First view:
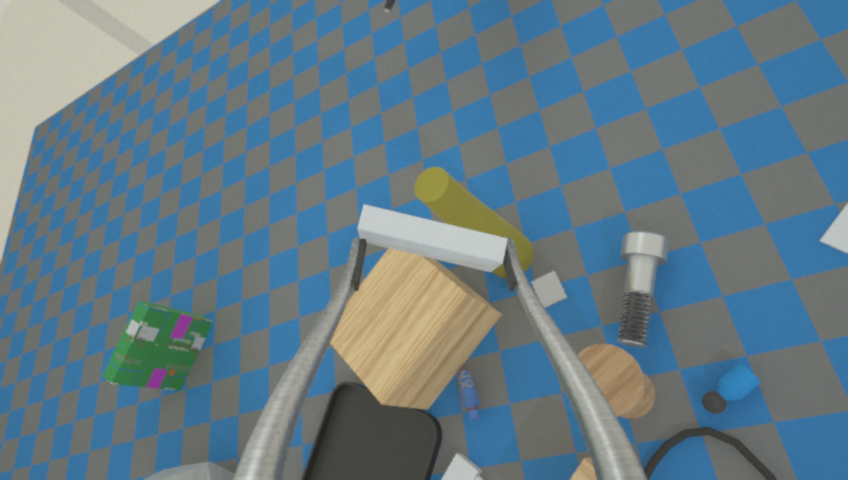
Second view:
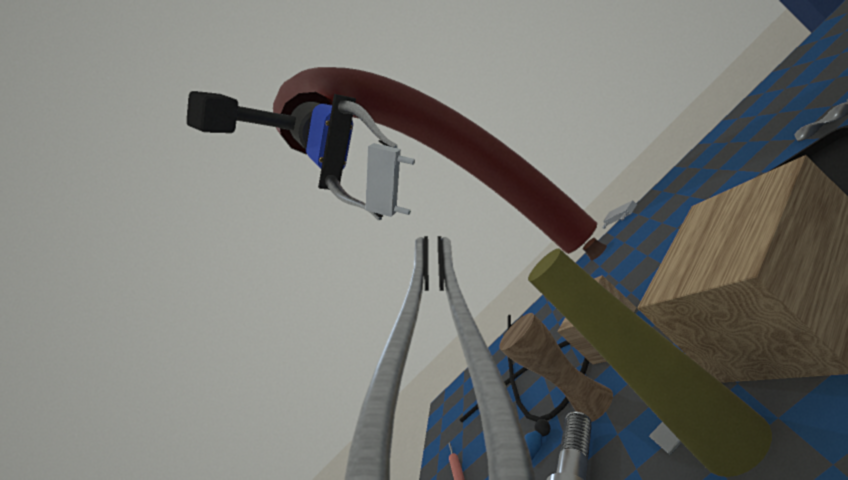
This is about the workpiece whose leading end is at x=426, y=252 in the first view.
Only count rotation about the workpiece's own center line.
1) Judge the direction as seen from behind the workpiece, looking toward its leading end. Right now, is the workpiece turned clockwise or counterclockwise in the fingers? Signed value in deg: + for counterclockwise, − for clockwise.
-13
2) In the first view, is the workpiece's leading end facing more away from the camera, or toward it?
Away
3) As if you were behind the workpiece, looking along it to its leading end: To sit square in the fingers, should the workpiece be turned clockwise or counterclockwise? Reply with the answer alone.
Counterclockwise
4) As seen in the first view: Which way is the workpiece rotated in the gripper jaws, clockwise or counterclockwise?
Clockwise
